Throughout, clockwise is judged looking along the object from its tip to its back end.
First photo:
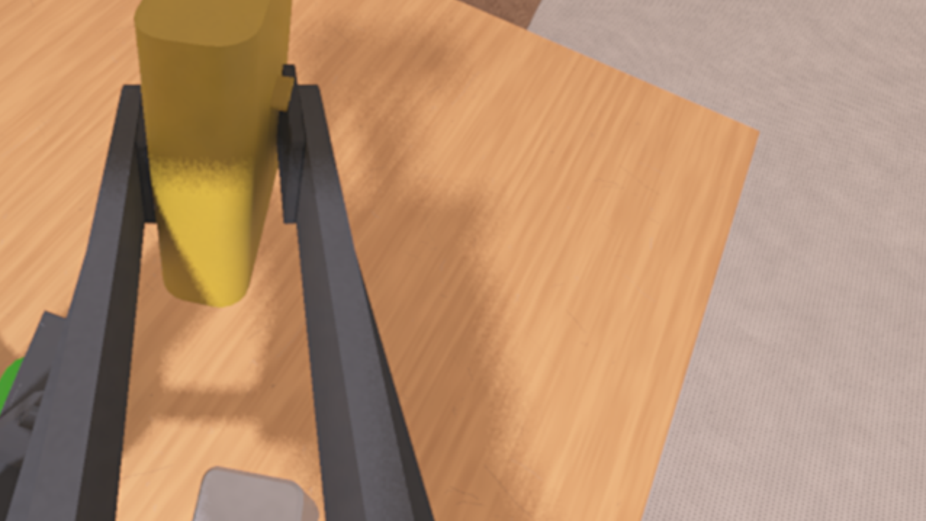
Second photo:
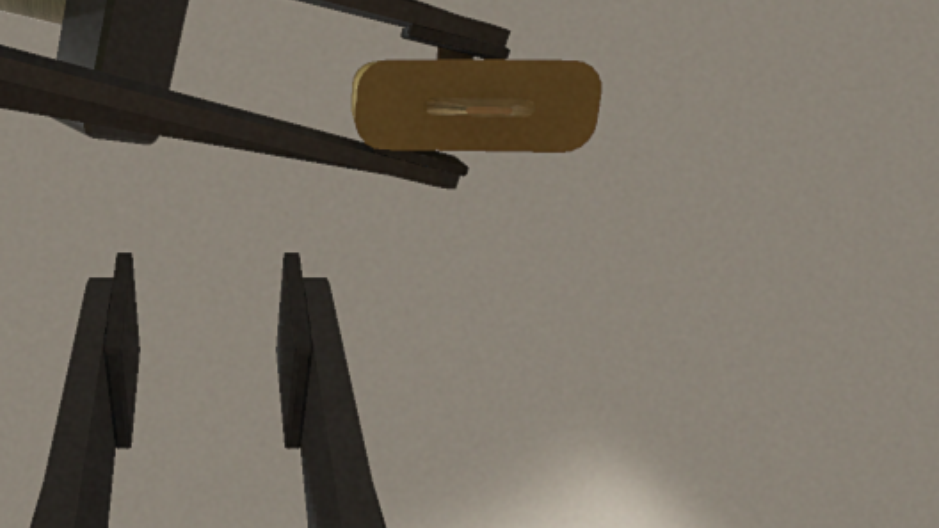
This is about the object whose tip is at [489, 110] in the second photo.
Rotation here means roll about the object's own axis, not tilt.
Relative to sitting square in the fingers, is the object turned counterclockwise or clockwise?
counterclockwise
